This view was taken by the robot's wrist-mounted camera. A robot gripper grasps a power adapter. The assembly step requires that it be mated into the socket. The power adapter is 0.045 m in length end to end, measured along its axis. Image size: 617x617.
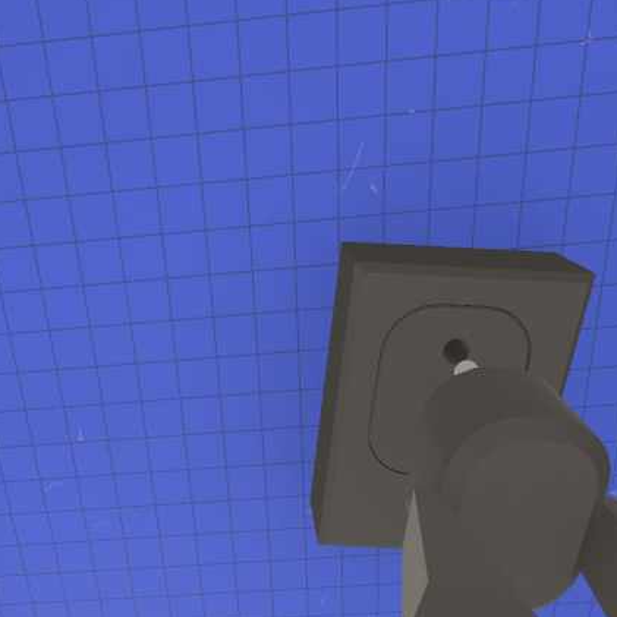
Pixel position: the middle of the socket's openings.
(447, 395)
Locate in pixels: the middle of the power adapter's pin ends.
(455, 415)
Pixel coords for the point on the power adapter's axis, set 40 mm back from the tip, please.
(510, 513)
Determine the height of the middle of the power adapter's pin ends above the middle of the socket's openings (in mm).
9 mm
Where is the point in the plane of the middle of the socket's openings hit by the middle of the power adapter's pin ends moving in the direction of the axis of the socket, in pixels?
(444, 399)
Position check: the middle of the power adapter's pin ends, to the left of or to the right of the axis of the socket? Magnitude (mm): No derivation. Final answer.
0 mm
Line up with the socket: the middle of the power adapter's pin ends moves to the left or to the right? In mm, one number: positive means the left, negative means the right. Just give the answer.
0
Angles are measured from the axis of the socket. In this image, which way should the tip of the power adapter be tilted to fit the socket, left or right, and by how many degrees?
Left, 2 degrees
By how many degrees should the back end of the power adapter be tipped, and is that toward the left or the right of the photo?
2°, toward the right.
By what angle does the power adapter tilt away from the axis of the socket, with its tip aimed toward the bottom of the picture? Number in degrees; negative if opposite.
0
